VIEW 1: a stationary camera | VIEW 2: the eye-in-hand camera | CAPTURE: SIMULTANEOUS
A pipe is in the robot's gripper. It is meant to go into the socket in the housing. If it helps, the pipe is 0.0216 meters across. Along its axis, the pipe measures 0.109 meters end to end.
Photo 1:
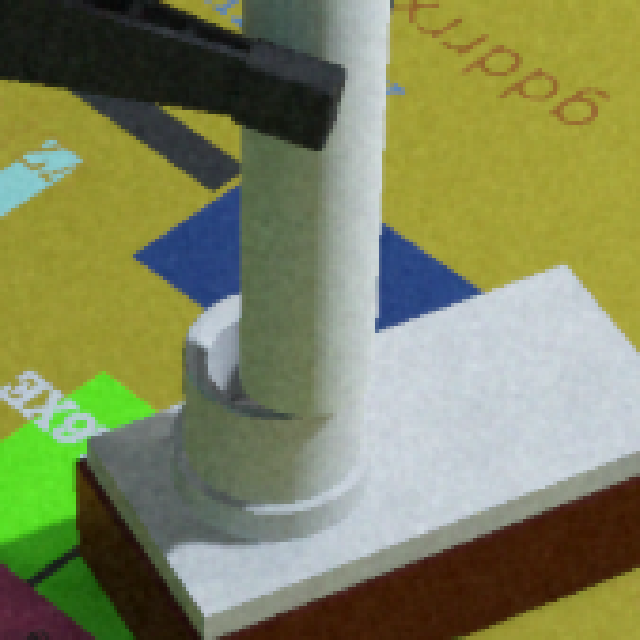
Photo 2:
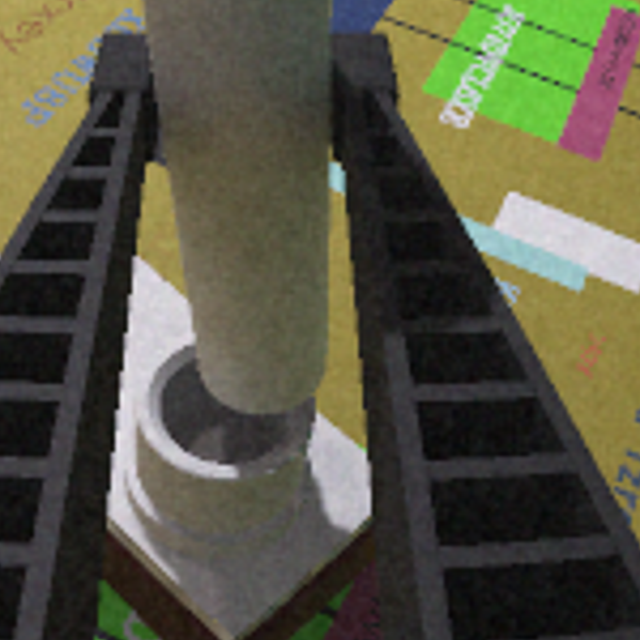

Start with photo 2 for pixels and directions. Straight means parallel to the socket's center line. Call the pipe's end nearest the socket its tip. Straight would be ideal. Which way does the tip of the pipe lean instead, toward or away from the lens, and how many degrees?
Away from the lens, 4°

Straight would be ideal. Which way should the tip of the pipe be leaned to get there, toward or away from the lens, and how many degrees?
Toward the lens, 4°

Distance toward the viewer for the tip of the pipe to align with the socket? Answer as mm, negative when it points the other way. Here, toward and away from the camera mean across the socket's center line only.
7.8

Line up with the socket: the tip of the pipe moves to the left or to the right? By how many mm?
5.0 mm left

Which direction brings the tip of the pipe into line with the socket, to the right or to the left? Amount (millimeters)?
5.0 mm left

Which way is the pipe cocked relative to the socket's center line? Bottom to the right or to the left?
Right
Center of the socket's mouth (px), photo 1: [274, 351]
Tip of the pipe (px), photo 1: [306, 374]
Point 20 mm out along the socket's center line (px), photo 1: [276, 259]
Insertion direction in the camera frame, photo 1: [-0.01, 0.58, 0.82]
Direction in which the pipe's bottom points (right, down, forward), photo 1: [0.00, 0.69, 0.72]
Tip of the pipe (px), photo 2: [262, 359]
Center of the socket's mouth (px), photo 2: [226, 401]
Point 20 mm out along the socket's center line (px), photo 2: [235, 330]
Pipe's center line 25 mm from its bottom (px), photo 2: [256, 270]
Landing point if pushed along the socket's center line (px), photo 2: [261, 367]
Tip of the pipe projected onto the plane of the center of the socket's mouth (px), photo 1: [305, 386]

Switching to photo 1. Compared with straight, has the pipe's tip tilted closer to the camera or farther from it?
Closer to the camera.

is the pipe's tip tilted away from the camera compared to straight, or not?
no
